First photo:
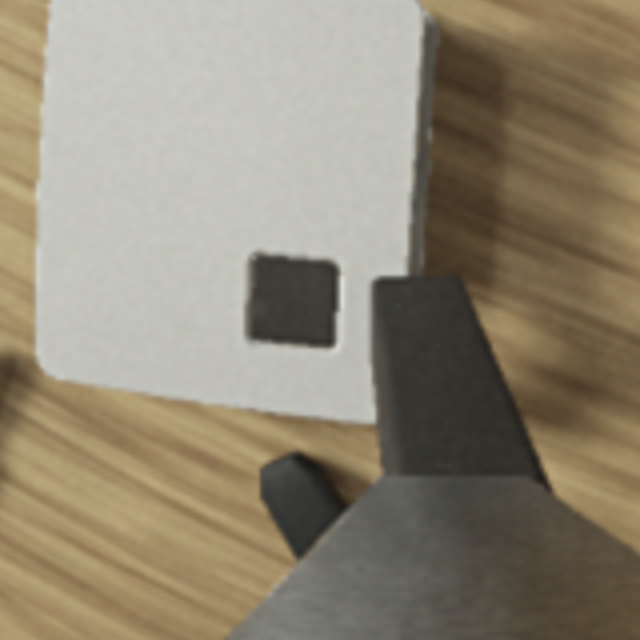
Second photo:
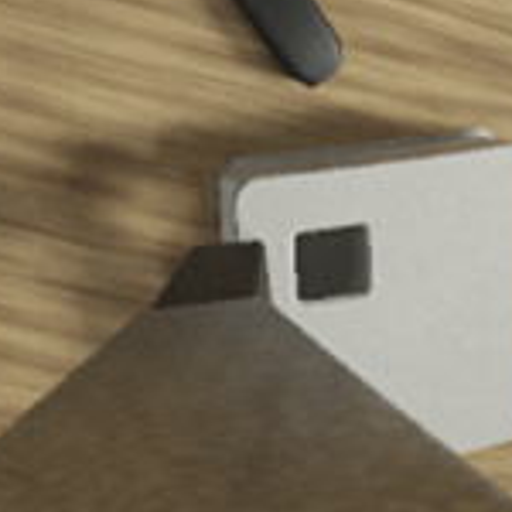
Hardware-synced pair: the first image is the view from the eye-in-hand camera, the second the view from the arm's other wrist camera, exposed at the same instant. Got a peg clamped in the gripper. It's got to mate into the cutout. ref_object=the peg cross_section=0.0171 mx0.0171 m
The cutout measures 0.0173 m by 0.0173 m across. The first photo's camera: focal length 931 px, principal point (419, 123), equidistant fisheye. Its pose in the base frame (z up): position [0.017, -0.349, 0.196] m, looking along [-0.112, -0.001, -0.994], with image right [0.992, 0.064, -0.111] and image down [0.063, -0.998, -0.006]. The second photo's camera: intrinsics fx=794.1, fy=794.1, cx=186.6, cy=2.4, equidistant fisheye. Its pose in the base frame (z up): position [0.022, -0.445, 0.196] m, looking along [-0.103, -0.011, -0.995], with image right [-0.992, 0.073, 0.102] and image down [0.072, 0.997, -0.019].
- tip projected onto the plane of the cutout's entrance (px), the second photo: (228, 276)
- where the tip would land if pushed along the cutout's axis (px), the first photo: (418, 317)
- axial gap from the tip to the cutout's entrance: 2.9 mm

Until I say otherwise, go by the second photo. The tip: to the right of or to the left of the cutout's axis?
left

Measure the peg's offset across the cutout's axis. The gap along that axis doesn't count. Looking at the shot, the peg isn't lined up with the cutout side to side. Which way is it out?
Left
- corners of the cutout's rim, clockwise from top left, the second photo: (293, 233), (366, 223), (368, 294), (296, 305)
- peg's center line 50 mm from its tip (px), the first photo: (448, 451)
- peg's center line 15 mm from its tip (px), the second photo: (226, 295)
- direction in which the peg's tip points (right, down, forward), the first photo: [-0.09, -0.14, 0.99]

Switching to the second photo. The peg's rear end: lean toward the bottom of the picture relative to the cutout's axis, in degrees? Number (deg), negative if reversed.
-7

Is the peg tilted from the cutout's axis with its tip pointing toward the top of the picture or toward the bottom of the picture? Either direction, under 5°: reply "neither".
down
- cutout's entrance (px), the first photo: (293, 303)

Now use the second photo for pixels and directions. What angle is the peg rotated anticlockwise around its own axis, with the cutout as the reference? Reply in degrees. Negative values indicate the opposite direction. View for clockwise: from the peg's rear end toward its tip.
+3
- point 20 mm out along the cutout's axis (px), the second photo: (358, 293)
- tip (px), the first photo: (416, 320)
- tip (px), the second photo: (230, 280)
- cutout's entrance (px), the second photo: (331, 264)
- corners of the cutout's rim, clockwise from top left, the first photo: (251, 254), (340, 262), (336, 352), (247, 342)
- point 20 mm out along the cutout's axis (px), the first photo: (264, 325)

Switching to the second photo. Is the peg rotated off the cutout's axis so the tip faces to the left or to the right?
right

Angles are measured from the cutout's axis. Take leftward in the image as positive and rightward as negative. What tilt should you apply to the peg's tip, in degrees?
12°
